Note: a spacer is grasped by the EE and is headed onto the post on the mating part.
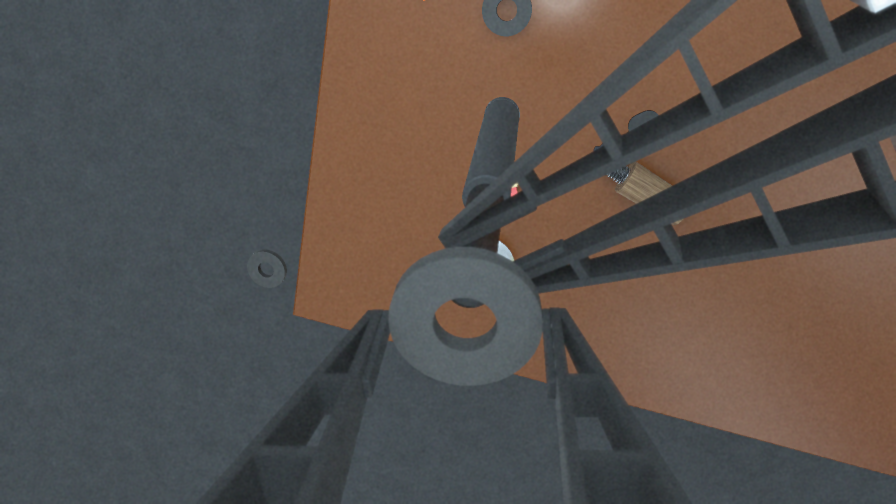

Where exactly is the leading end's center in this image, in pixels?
(466, 312)

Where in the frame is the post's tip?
(468, 292)

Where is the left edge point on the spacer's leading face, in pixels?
(392, 299)

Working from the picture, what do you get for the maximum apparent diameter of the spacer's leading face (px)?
149

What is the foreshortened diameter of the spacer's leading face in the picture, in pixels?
124

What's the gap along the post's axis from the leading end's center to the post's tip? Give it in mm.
2.5 mm

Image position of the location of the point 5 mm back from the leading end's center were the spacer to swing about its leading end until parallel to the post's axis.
(464, 323)

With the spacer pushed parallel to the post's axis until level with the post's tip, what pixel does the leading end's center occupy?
(467, 307)

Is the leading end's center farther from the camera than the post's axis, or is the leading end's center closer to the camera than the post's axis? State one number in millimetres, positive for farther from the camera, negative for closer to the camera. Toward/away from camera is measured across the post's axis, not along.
+4.6

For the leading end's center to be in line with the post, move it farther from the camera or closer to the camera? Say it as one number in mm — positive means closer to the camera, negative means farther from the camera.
+4.6

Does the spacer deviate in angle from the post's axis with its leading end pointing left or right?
Left
